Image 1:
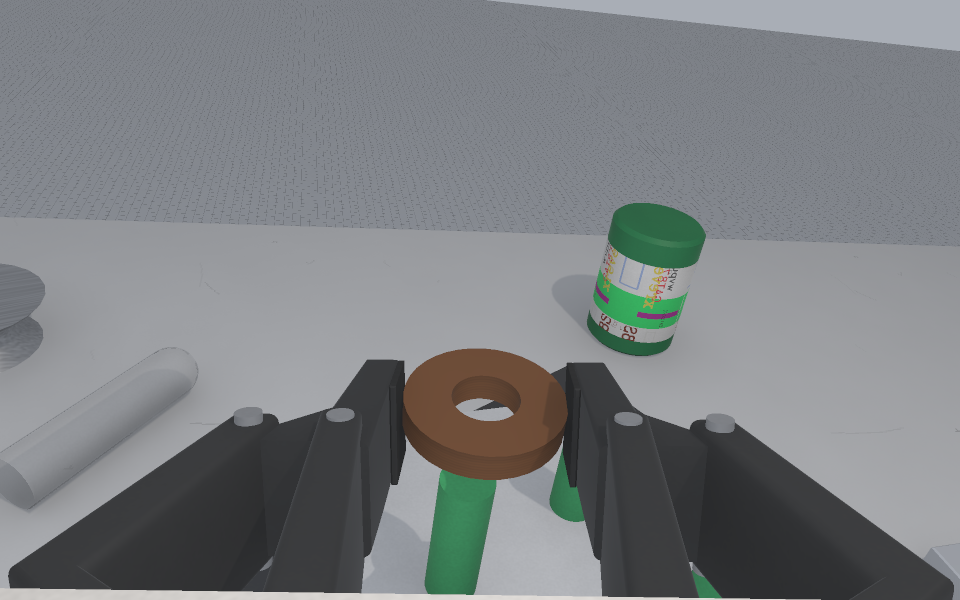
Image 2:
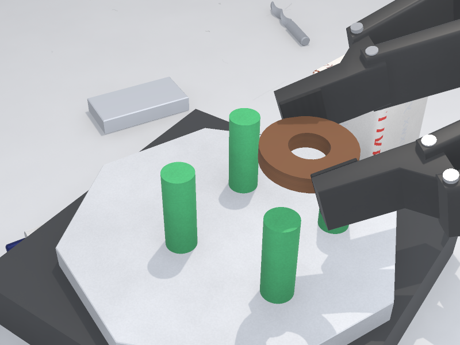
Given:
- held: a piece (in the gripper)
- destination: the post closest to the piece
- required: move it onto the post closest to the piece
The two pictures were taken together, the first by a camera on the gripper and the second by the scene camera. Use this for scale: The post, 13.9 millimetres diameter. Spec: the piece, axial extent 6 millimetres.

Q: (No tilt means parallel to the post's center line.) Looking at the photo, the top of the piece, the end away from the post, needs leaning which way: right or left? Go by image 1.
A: right

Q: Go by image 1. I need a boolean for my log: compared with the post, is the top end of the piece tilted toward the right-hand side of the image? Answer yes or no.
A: no

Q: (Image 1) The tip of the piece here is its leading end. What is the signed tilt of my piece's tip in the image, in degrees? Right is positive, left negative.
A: 2°

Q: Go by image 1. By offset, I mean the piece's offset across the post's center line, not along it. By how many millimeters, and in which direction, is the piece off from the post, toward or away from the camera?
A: 7.7 mm toward the camera

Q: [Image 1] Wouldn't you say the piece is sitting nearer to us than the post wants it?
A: Yes

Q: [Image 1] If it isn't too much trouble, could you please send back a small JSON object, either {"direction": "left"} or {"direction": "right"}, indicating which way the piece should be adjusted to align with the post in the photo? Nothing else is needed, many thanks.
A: {"direction": "left"}

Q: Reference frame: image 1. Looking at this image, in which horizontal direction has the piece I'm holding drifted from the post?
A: To the right.

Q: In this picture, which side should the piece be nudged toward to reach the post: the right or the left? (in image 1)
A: It should be nudged toward the left.
